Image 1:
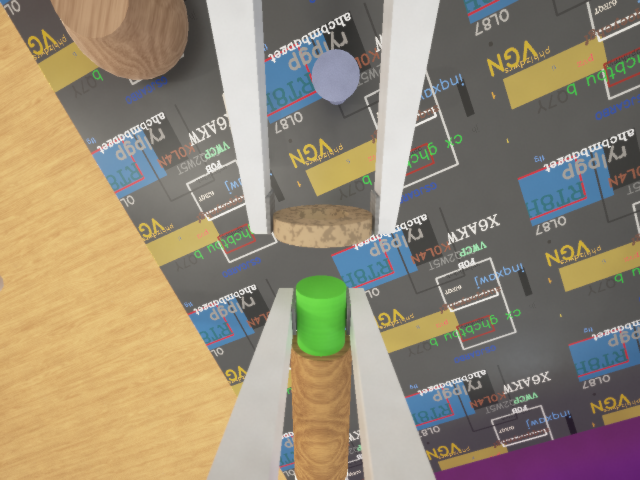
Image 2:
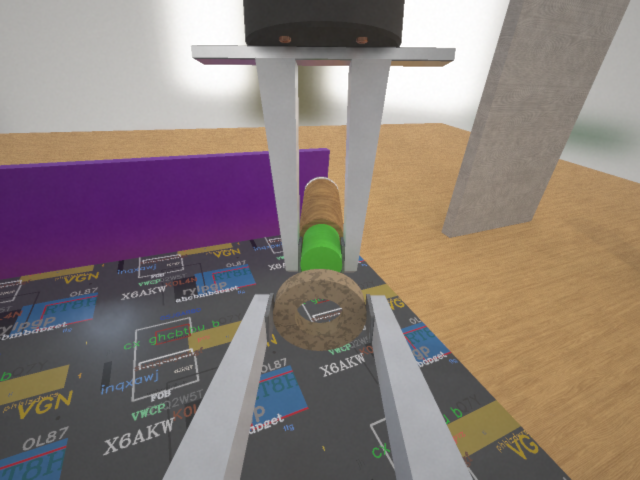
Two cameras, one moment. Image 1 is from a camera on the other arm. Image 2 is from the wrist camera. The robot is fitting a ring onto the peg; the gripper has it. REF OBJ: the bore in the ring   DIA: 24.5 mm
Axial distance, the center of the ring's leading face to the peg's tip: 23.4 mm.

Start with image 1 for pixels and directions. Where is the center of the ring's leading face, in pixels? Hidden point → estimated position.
(322, 232)
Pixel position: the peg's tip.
(321, 286)
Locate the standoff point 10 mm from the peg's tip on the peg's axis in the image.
(321, 267)
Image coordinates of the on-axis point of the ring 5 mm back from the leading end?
(322, 222)
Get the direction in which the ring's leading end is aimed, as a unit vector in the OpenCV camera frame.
[0.01, 0.96, 0.28]
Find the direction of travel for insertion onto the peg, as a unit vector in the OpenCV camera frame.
[0.00, 0.95, 0.32]
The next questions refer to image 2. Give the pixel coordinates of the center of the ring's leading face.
(319, 305)
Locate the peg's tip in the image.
(321, 265)
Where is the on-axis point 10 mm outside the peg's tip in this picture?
(321, 274)
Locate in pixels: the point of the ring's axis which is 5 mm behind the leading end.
(319, 312)
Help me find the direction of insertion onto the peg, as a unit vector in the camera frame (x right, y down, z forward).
[0.00, -0.45, 0.89]
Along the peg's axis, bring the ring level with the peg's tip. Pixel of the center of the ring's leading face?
(320, 279)
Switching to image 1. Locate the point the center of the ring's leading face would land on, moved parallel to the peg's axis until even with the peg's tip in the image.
(322, 277)
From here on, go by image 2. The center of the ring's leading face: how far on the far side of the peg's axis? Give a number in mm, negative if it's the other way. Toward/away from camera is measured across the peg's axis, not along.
9.9
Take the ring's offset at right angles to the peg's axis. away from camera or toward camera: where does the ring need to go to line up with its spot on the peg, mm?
toward camera, 9.9 mm
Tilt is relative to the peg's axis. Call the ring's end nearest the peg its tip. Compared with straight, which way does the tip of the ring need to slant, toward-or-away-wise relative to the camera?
Away from the camera
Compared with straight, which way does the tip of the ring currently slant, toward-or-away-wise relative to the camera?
Toward the camera
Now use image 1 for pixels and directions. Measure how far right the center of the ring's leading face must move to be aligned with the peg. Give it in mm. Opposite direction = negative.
-0.7
